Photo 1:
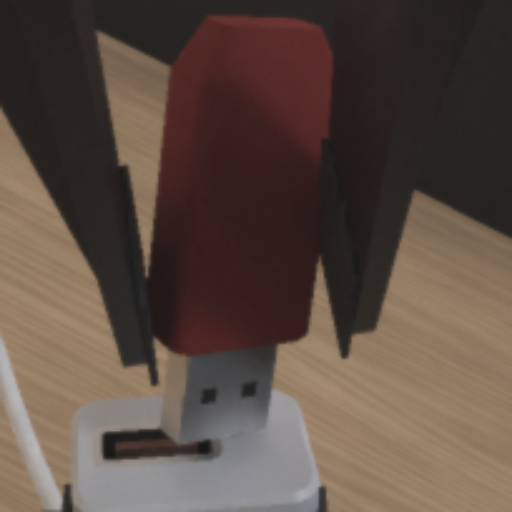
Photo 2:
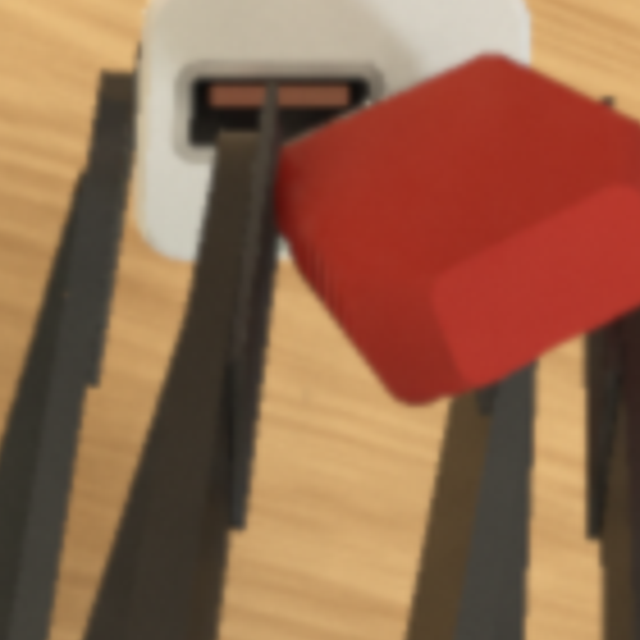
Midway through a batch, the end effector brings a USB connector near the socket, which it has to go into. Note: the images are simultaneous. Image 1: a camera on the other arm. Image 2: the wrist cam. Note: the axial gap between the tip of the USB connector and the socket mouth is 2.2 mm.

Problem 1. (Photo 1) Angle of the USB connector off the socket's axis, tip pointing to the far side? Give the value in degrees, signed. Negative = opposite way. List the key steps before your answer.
If it were straight, the USB connector would be seen about 52° from end-on
It's seen about 63° from end-on
Its rear end leans 63 - 52 = 11° to the far side, so its tip points to the near side
Final answer: -11
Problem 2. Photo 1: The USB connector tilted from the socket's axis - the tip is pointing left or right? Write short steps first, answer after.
Tip at (213, 429)
30 mm back along its center line: (244, 181)
If it were straight, that would be at (214, 199)
The difference has a component of 32.0 px right
At about 9.36 px/mm, that's 32.0 / 9.36 = 3.4 mm
Its rear end leans asin(3.4 / 30) = 7° that way, so its tip points left
Final answer: left
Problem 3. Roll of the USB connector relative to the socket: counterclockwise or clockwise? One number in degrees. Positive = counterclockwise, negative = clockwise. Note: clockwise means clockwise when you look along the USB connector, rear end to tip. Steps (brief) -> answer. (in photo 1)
Across its tip, its midline runs from (167, 437) to (257, 421)
Matched to the socket, that would run from (161, 427) to (264, 431)
So it's rolled about 23° counterclockwise
Final answer: 23
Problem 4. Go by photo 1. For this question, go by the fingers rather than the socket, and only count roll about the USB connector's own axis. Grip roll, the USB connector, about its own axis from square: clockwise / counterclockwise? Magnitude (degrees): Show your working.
Across its tip, its midline runs from (167, 437) to (257, 421)
Square in the fingers, that would run from (161, 426) to (264, 432)
So it's rolled about 25° counterclockwise
Final answer: counterclockwise, 25°
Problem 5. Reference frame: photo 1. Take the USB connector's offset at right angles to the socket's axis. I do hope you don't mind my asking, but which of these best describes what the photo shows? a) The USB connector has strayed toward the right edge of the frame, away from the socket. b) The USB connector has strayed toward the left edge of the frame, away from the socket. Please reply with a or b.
a
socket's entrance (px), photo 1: (156, 443)
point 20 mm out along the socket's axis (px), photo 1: (153, 297)
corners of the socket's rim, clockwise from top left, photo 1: (101, 432), (208, 425), (213, 453), (102, 461)
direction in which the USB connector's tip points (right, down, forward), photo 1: [-0.12, 0.96, 0.26]
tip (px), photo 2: (371, 135)
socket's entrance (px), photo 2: (279, 112)
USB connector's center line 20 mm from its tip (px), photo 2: (433, 186)
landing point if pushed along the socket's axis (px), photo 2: (370, 125)
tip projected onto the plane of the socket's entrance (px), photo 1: (213, 444)
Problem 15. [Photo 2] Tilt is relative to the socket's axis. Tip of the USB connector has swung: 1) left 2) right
1
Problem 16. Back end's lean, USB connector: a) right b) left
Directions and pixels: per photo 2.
a
